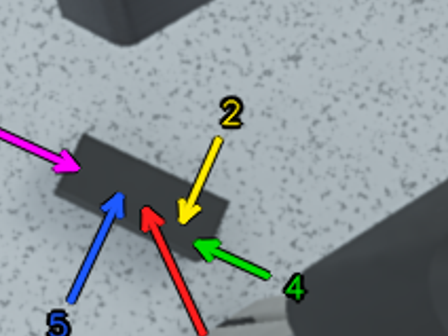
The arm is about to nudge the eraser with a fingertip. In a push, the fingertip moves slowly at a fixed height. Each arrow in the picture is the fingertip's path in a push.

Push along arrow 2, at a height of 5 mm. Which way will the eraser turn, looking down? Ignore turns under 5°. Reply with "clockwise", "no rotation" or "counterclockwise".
clockwise
